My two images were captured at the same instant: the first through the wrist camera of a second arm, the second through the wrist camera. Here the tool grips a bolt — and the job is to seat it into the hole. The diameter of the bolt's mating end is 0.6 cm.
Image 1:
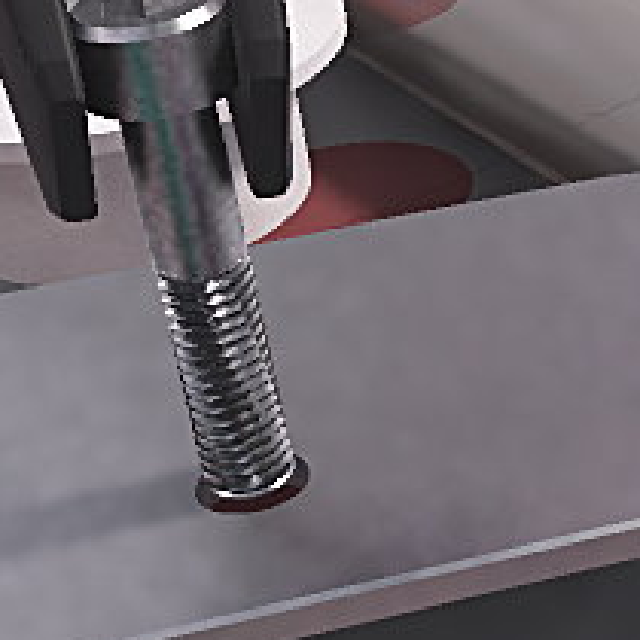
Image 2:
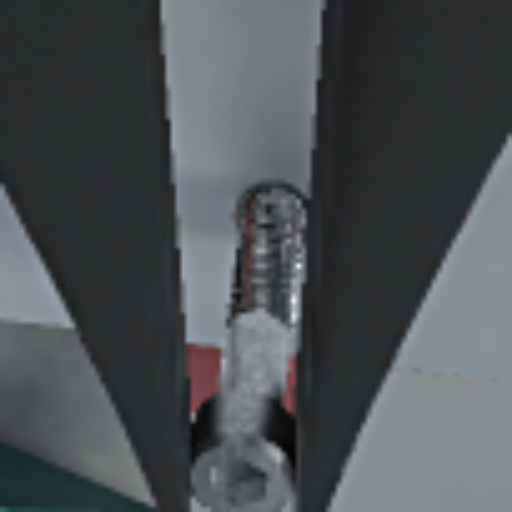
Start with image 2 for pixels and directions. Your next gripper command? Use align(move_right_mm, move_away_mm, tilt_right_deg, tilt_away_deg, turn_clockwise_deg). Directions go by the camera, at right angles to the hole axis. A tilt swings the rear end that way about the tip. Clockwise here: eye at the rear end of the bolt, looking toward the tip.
align(0.0, 0.5, 0, 0, 0)
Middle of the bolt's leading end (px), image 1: (250, 476)
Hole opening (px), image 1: (252, 481)
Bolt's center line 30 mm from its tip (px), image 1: (154, 55)
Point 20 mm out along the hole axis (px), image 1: (192, 211)
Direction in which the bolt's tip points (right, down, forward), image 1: [0.06, 0.86, 0.51]
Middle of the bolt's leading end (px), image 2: (274, 215)
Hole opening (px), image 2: (274, 219)
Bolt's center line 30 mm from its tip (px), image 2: (242, 453)
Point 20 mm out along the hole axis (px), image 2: (255, 372)
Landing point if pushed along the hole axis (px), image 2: (274, 214)
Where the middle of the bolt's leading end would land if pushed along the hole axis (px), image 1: (251, 478)
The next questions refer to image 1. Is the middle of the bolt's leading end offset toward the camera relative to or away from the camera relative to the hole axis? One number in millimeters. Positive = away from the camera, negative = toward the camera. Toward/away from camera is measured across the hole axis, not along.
0.5
